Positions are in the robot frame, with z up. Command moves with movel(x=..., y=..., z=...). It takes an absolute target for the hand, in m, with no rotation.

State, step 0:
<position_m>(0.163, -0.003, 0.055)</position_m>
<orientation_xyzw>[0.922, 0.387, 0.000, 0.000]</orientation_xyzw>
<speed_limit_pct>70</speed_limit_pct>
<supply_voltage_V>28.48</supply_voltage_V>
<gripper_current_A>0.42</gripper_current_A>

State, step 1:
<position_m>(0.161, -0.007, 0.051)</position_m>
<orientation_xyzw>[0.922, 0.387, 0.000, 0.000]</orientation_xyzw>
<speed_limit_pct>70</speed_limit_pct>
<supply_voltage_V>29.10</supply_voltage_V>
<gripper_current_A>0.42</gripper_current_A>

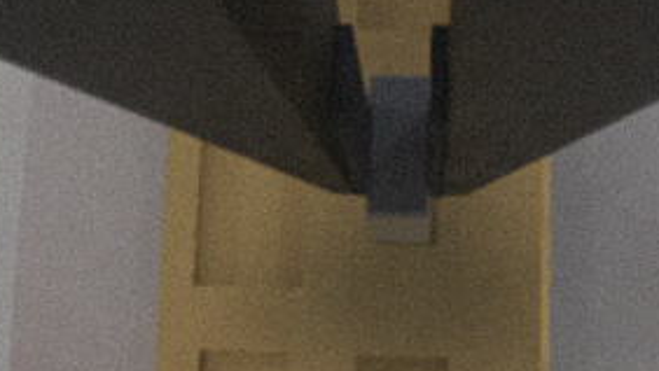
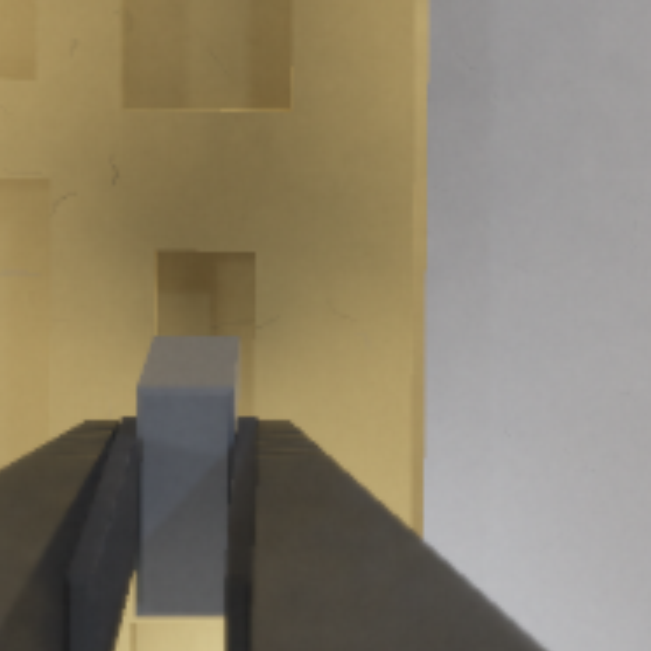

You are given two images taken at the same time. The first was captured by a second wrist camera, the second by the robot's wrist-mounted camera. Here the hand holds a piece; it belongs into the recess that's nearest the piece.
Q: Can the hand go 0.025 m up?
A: movel(x=0.161, y=-0.007, z=0.076)
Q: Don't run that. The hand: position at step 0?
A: (0.163, -0.003, 0.055)
